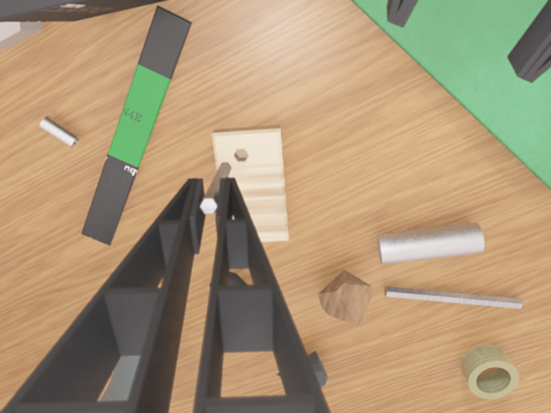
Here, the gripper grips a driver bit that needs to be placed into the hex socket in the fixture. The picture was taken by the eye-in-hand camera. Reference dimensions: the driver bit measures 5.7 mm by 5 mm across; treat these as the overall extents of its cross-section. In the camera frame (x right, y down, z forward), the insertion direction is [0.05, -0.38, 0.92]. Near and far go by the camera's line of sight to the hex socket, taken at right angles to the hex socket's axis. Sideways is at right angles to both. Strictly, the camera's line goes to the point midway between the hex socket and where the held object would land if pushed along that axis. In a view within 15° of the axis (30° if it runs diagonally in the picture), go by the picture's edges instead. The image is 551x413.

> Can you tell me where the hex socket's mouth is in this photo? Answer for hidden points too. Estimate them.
(240, 155)

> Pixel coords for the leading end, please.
(225, 167)

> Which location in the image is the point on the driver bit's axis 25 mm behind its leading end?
(220, 178)

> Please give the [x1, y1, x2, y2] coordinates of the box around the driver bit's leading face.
[219, 161, 231, 173]

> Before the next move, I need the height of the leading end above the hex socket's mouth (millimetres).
1.5

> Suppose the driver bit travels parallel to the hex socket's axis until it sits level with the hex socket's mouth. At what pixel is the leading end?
(225, 166)

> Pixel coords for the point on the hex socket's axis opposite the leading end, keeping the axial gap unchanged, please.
(240, 156)

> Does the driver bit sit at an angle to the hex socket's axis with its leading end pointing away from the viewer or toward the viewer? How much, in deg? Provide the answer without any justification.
9.0 degrees away

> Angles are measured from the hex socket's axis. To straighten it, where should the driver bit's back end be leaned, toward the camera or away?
It should be leaned away from the camera.

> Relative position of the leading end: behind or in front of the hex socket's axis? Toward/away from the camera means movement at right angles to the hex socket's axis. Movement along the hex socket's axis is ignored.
behind

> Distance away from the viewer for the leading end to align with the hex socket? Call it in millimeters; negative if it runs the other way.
-7.5

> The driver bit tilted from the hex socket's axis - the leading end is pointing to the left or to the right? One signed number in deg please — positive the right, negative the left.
-0.8
